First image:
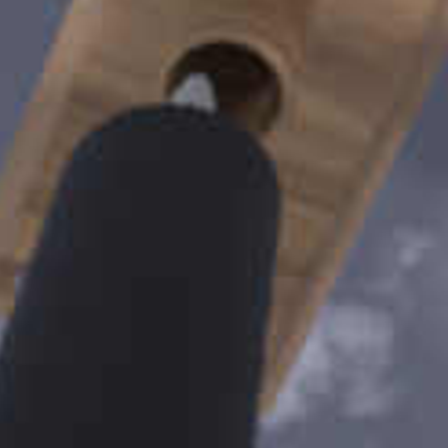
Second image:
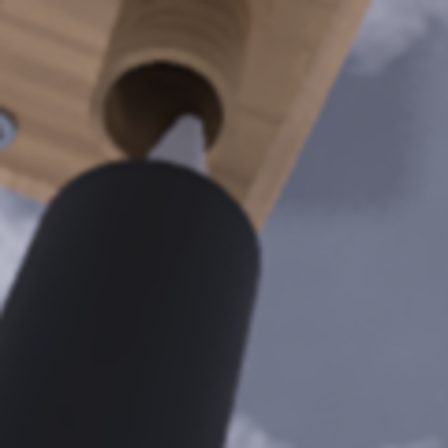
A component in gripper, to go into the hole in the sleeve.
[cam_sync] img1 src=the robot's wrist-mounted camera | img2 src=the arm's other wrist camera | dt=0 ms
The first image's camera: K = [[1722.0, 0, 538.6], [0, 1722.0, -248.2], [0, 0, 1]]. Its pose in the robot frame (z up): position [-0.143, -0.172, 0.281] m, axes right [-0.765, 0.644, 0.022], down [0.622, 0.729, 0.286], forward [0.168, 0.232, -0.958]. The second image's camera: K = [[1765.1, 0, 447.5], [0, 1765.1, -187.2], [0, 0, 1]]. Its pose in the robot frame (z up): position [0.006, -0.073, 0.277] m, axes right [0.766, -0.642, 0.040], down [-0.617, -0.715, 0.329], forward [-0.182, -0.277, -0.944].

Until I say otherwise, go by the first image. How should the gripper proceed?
Tilt the component's tail end 3° to the left, pivoting on its tip. Move the component 2.9 mm to the right. Then push it straight in.
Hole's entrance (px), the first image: (223, 94)
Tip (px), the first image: (197, 84)
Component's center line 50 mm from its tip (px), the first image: (126, 392)
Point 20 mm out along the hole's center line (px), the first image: (190, 197)
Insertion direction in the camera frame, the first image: [-0.02, -0.29, 0.96]
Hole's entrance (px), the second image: (163, 114)
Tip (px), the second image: (189, 126)
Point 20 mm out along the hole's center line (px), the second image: (138, 224)
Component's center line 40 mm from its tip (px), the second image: (109, 380)
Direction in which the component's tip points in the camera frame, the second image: [0.02, -0.33, 0.94]
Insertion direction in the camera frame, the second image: [-0.04, -0.33, 0.94]
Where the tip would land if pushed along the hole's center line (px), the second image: (189, 125)
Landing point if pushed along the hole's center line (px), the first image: (197, 83)
